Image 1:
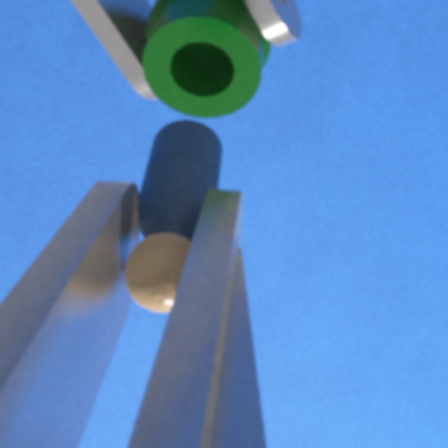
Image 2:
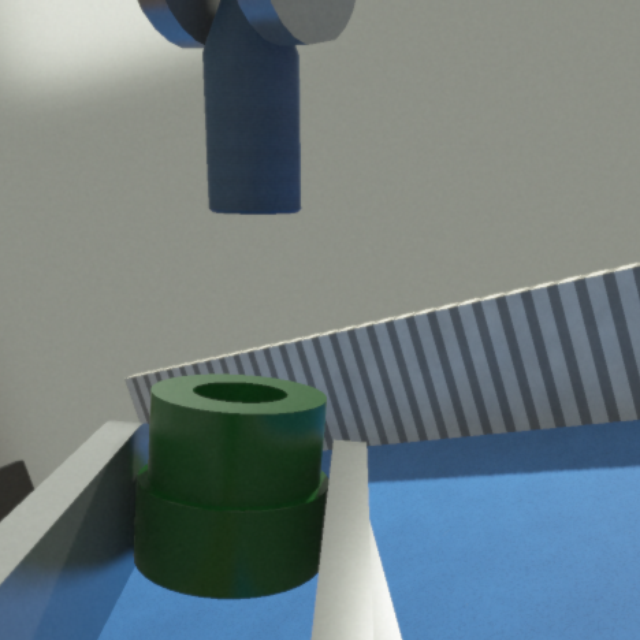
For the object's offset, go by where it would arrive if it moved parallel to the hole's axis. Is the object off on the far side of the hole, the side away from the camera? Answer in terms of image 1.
Yes
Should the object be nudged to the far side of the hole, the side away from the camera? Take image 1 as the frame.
No
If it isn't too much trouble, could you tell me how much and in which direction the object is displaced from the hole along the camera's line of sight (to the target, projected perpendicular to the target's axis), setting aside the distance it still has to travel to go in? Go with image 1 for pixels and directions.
1 mm away from the camera
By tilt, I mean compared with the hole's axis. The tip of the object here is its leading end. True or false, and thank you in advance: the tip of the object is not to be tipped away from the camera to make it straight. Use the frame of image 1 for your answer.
True
